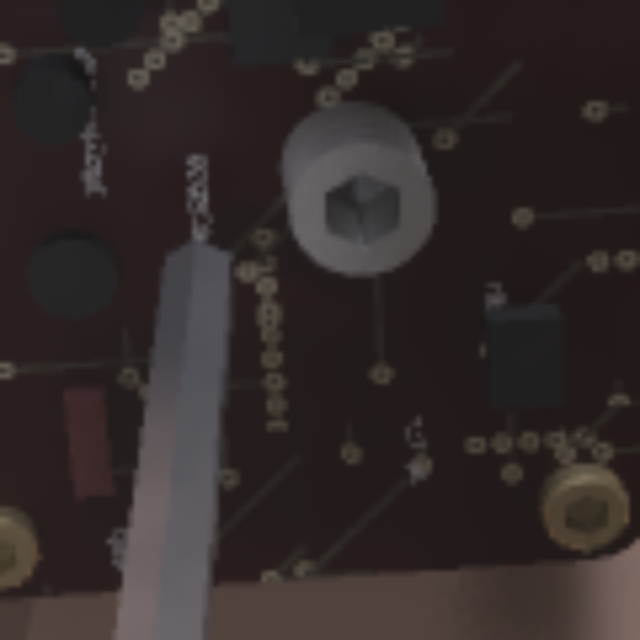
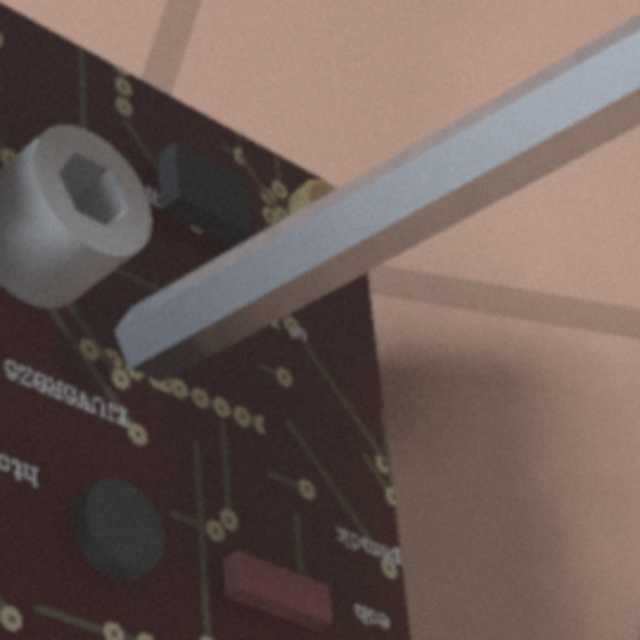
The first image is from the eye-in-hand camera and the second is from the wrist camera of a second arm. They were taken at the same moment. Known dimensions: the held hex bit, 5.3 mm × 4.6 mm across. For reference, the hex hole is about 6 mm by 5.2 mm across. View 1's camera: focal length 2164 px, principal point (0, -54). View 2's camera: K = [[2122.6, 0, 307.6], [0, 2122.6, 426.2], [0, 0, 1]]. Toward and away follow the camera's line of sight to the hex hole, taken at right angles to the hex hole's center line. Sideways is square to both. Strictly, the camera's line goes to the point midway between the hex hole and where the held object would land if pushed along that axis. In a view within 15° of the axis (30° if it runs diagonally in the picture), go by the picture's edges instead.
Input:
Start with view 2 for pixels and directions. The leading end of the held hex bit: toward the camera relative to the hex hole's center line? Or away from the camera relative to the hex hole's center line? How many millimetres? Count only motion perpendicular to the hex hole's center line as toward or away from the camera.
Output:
toward, 6.6 mm
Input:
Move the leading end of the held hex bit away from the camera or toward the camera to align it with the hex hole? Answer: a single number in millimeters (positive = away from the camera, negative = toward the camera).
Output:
6.6
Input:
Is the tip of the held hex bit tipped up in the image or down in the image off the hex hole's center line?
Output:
up
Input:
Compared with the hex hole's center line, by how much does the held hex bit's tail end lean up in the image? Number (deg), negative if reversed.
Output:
-5
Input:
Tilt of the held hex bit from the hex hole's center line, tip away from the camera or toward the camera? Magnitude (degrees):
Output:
away, 4 degrees
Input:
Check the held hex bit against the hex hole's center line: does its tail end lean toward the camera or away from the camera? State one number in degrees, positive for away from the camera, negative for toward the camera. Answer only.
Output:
-4
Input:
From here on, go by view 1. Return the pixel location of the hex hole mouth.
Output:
(362, 210)
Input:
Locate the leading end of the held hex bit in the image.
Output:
(199, 270)
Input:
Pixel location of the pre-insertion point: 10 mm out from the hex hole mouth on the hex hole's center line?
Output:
(381, 278)
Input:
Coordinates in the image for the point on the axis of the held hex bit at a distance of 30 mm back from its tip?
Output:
(173, 527)
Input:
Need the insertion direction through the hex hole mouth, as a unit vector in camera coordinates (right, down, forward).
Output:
[0.04, -0.33, 0.94]
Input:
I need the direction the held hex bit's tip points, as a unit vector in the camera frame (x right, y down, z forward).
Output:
[0.14, -0.36, 0.92]
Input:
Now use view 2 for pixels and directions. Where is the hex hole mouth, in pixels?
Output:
(93, 190)
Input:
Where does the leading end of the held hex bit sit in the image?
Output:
(143, 347)
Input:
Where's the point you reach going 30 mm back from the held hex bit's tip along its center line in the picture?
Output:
(490, 152)
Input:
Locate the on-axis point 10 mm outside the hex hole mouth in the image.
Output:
(190, 112)
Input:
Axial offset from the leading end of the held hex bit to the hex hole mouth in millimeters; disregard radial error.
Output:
0.4 mm
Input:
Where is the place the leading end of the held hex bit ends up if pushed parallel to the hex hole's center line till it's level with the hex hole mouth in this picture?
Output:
(139, 349)
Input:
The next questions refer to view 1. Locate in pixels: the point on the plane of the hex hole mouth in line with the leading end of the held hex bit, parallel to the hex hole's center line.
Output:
(199, 267)
